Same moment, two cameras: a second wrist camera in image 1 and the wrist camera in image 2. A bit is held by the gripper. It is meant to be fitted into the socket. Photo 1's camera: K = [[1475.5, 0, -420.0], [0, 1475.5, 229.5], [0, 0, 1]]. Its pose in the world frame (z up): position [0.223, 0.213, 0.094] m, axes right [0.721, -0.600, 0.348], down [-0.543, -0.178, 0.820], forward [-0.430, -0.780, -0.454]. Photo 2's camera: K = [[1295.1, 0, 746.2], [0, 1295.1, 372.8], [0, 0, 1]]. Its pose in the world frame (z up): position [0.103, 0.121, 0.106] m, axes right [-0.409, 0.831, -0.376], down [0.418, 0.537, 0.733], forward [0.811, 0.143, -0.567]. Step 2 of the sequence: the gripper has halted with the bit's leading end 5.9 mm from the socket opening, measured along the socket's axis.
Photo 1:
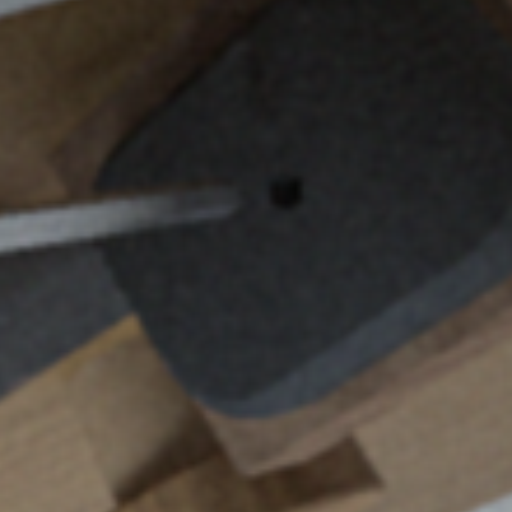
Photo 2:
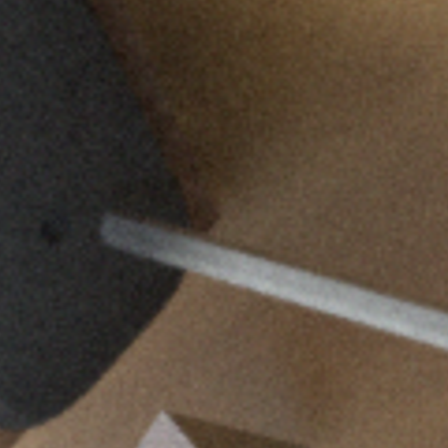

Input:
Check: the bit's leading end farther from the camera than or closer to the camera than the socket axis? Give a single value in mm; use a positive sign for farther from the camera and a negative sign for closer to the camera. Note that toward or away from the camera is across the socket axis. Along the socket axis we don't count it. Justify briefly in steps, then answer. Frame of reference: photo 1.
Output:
Photo 1: tip at (225, 195), socket at (285, 191)
Photo 2: tip at (112, 226), socket at (56, 225)
Let g be the gap along the axis, d the offset away from photo 1's camera, and s the offset downward in photo 1
s ≈ -0.2 mm
In photo 1 it looks 4.6 mm out along the axis: 0.56 g + 0.83 d = 4.6
In photo 2 it looks 4.0 mm out along the axis: 0.75 g - 0.31 d - 0.59 s = 4.0
Solving: g = 5.8 mm, d = 1.6 mm
So: 1.6
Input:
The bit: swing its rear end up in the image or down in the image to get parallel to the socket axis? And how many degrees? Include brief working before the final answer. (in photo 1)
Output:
Tip at (225, 195)
20 mm back along its center line: (52, 220)
If it were straight, that would be at (60, 213)
The difference has a component of 6.4 px down in the image
At about 13.02 px/mm, that's 6.4 / 13.02 = 0.5 mm
Its rear end leans asin(0.5 / 20) = 1° that way, so its tip points up in the image
So: 1° up
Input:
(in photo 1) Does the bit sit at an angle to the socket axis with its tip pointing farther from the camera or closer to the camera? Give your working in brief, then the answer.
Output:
Tip at (225, 195)
20 mm back along its center line: (52, 220)
If it were straight, that would be at (60, 213)
The difference has a component of 8.1 px farther from the camera
At about 10.23 px/mm, that's 8.1 / 10.23 = 0.8 mm
Its rear end leans asin(0.8 / 20) = 2° that way, so its tip points closer to the camera
So: closer
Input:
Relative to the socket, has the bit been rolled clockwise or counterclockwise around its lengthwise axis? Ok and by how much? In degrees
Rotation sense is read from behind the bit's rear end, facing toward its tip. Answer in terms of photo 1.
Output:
Hard to tell from this view: probably between 7° clockwise and 21° counterclockwise. I'd look again from closer, or from another side.
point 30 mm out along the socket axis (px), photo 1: (38, 218)
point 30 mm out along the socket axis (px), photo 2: (351, 325)
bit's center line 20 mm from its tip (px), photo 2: (308, 285)
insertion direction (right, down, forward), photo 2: [-0.93, -0.30, 0.23]
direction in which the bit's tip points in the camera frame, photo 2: [-0.93, -0.27, 0.27]
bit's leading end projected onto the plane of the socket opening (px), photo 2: (57, 208)
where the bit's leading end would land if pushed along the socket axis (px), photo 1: (269, 191)
